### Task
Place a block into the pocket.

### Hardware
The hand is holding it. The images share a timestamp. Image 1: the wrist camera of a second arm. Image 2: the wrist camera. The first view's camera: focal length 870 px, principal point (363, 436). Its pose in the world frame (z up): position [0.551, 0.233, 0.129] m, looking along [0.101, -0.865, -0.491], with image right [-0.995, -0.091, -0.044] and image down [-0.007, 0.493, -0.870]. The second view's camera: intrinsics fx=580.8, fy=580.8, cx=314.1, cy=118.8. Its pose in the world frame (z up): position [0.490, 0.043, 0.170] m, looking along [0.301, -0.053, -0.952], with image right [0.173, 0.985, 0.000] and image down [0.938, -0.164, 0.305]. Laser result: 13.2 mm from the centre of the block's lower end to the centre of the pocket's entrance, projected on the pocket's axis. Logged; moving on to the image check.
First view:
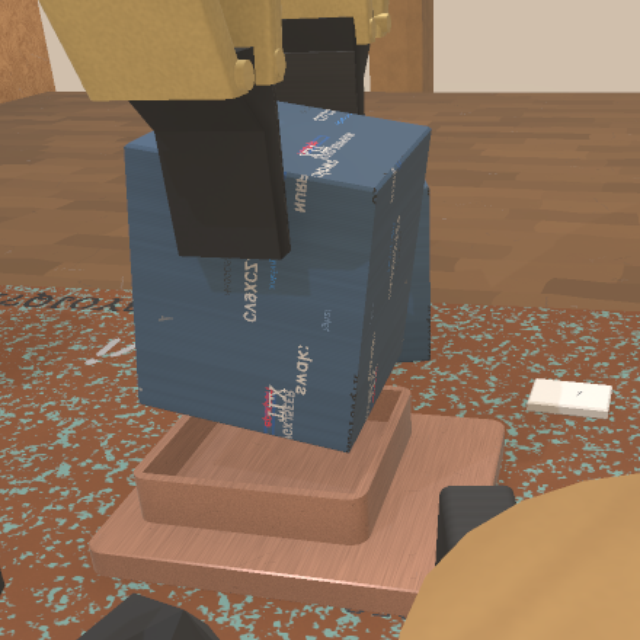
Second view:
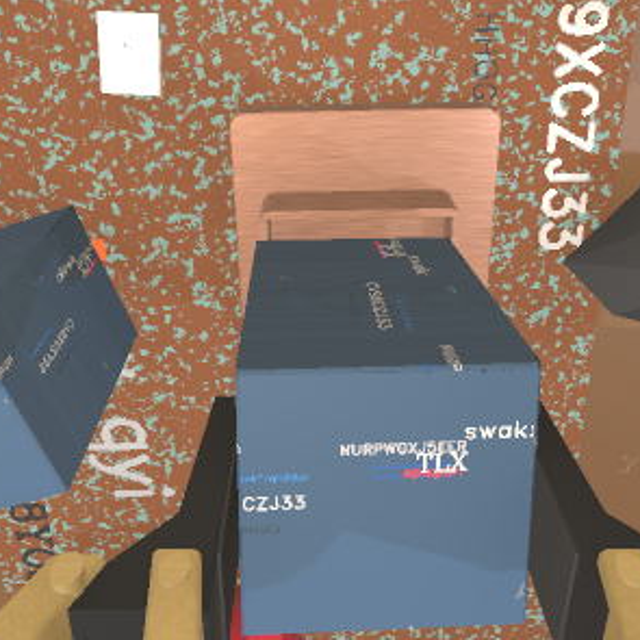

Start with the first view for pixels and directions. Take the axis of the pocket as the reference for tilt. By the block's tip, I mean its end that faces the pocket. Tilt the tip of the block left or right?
Right
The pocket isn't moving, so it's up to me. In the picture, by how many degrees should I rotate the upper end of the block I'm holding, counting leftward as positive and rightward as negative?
7°
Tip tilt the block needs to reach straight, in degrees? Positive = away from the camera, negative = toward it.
-5°
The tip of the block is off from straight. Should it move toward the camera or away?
toward
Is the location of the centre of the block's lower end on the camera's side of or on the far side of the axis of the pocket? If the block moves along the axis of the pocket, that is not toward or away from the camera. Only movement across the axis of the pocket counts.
far side
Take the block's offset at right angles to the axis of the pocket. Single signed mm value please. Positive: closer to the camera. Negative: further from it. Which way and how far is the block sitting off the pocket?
-3.0
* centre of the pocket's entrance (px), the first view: (281, 428)
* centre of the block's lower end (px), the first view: (280, 377)
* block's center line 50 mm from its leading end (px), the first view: (289, 185)
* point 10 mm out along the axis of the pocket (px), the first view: (277, 394)
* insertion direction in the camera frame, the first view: [0.04, 0.87, 0.49]
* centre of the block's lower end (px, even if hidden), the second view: (351, 327)
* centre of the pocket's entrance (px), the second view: (359, 298)
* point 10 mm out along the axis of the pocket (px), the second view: (362, 319)
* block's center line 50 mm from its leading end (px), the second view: (378, 458)
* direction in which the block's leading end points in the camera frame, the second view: [-0.04, -0.16, 0.99]
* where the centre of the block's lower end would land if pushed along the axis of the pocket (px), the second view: (349, 298)
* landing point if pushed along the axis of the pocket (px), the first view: (284, 423)
